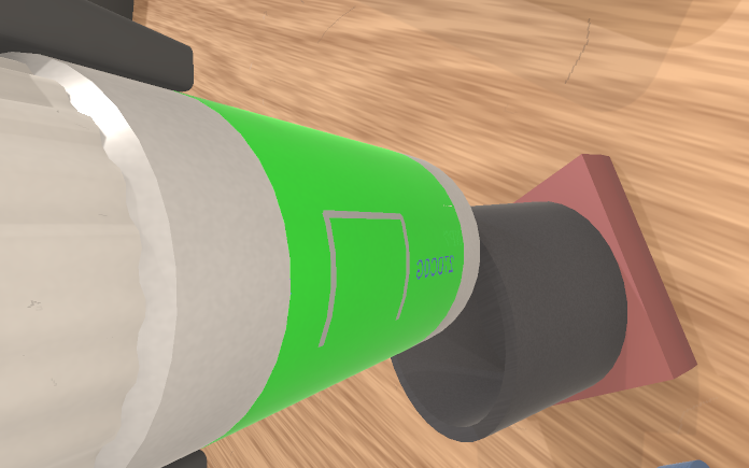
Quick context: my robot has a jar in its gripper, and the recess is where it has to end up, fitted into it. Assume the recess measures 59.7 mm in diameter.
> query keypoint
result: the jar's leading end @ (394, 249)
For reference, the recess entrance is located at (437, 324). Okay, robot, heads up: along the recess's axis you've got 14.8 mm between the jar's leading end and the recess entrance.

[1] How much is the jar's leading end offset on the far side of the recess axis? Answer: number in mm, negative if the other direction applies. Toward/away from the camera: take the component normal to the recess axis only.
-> -9.3
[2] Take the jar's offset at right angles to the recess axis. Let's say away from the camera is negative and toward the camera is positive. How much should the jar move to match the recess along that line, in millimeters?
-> -9.3 mm
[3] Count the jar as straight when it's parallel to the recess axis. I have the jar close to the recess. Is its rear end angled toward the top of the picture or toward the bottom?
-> Bottom
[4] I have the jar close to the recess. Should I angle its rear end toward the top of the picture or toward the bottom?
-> Top
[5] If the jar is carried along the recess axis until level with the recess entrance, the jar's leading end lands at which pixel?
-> (441, 243)
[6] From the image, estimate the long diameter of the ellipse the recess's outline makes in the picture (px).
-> 206 px
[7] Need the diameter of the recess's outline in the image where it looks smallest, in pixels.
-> 113 px
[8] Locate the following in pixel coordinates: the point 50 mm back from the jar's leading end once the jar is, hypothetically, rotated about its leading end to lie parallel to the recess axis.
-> (167, 278)
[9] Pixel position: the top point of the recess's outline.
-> (419, 225)
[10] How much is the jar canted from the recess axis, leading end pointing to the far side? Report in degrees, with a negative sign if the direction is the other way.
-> 30.1
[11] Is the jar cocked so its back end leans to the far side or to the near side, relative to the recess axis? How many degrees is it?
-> Near side, 30.1°
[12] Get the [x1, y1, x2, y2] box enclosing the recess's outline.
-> [386, 223, 505, 427]
